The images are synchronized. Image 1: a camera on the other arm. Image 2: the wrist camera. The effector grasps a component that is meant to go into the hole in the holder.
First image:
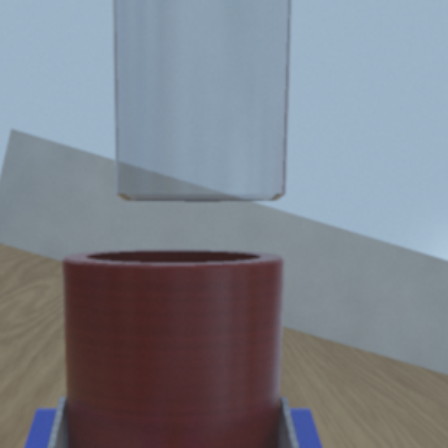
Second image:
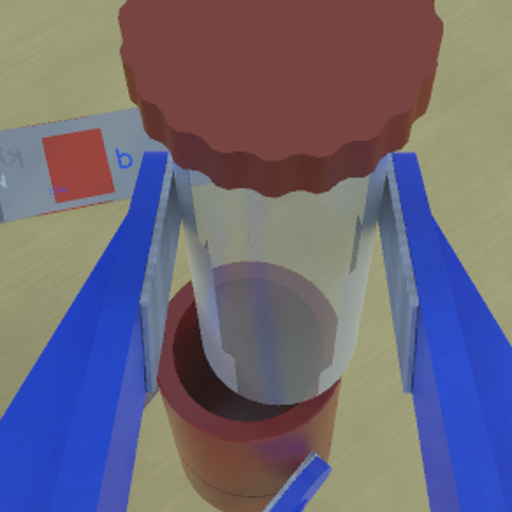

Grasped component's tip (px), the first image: (200, 200)
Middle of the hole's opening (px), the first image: (173, 256)
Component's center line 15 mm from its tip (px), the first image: (201, 100)
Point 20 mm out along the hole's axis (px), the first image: (173, 122)
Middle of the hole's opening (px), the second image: (248, 347)
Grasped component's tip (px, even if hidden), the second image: (279, 331)
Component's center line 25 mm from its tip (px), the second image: (279, 273)
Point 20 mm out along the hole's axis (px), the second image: (245, 305)
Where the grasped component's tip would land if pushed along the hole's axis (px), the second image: (279, 348)
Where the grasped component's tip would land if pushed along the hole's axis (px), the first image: (200, 254)
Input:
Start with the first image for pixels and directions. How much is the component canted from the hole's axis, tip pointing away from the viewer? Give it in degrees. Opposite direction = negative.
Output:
0
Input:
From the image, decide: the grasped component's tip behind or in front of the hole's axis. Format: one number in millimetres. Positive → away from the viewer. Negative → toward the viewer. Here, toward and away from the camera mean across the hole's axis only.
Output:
+4
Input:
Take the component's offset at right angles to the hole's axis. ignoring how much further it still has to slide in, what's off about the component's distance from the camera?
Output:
it's too far
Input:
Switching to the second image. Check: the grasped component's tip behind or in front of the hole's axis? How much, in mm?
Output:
0 mm
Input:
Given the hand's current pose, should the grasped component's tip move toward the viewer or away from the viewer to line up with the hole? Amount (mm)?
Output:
0 mm
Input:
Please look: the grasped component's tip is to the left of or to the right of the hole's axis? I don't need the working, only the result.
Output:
Right
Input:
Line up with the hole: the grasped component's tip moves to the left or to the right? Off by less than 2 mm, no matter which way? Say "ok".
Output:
Left
